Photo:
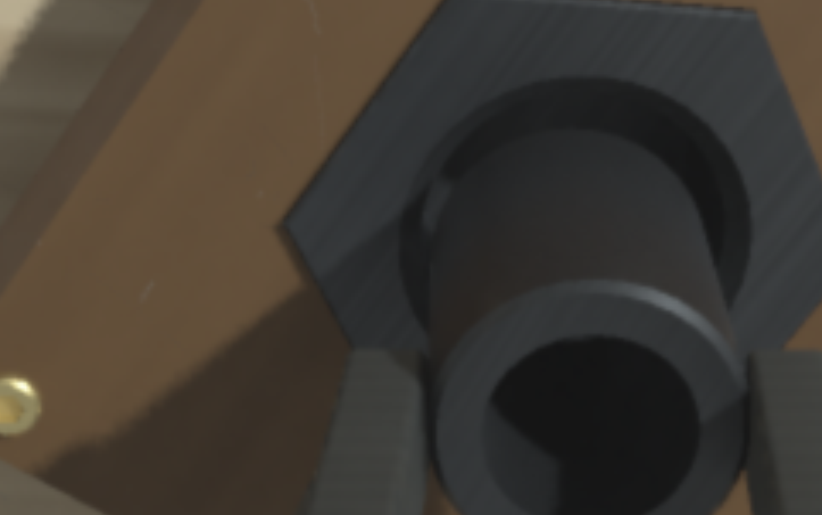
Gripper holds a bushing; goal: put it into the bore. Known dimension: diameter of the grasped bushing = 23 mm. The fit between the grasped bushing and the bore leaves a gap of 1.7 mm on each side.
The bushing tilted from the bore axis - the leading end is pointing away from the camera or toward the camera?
Away
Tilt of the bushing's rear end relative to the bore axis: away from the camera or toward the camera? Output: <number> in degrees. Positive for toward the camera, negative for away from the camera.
+2
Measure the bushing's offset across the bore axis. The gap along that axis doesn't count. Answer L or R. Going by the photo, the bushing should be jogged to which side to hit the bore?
R
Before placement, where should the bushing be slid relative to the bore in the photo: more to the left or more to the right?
It should be slid more to the right.
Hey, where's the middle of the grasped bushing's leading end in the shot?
(568, 258)
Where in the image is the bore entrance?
(576, 245)
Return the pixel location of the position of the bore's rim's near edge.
(537, 105)
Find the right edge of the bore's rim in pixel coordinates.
(725, 203)
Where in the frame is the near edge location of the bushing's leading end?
(533, 133)
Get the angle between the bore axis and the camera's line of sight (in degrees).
25 deg
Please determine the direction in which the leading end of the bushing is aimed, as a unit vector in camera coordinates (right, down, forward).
[-0.06, -0.42, 0.90]
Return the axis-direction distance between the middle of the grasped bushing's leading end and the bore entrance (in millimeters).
3.0 mm
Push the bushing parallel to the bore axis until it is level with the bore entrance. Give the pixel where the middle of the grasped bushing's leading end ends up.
(564, 244)
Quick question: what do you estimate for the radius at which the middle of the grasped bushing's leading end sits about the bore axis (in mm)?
1.0 mm
